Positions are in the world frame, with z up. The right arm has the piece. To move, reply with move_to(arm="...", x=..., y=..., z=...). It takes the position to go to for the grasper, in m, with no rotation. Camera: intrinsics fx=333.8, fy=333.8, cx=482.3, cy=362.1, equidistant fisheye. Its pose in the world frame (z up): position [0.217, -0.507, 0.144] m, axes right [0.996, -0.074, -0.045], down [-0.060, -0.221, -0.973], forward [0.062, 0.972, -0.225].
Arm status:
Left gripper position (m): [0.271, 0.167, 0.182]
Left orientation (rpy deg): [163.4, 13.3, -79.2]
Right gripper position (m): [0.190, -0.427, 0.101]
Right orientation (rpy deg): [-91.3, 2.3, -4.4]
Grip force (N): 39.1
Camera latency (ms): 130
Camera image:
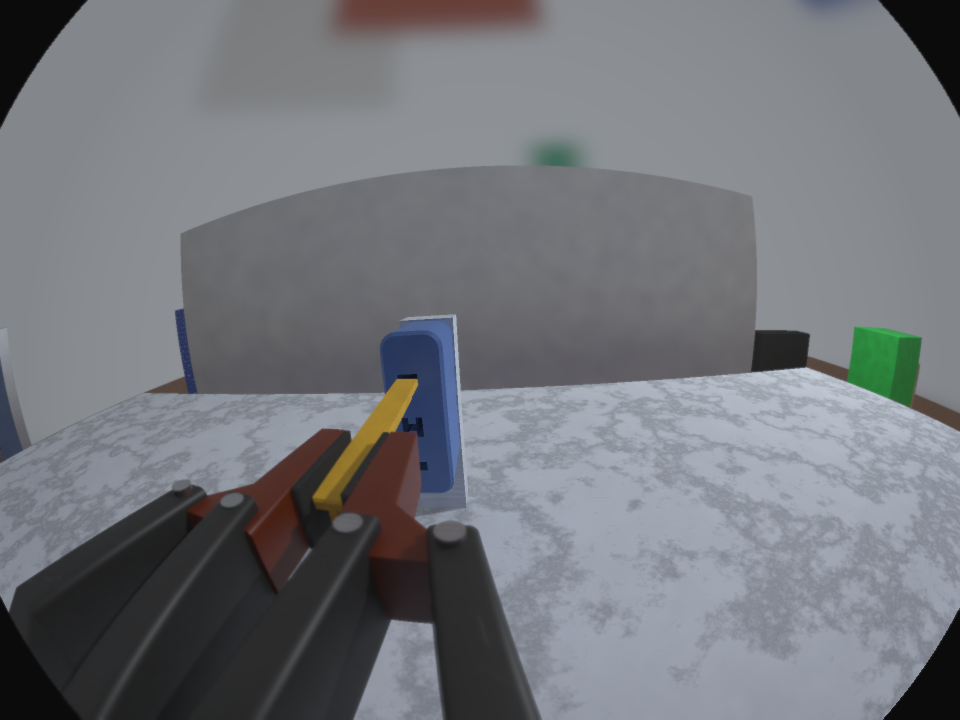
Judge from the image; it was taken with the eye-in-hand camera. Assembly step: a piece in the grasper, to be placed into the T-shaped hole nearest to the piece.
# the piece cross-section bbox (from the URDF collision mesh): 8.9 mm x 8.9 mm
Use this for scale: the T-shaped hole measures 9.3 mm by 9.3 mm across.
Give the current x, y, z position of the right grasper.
[0.190, -0.427, 0.101]
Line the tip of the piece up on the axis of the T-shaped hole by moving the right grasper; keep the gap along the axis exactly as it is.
move_to(arm="right", x=0.188, y=-0.427, z=0.101)
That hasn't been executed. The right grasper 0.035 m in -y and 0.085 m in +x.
move_to(arm="right", x=0.275, y=-0.462, z=0.101)
